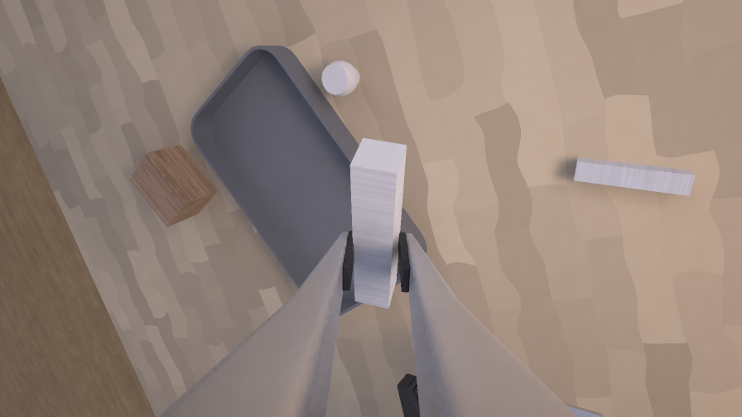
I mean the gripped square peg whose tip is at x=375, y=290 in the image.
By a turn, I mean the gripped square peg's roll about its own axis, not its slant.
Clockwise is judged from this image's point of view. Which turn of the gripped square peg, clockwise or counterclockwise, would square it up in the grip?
Counterclockwise

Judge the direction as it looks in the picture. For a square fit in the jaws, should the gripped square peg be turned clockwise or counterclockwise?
Counterclockwise

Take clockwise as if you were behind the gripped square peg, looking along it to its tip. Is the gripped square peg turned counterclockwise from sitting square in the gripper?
No

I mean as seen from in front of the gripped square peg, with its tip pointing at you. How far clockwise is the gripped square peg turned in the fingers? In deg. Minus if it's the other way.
-13
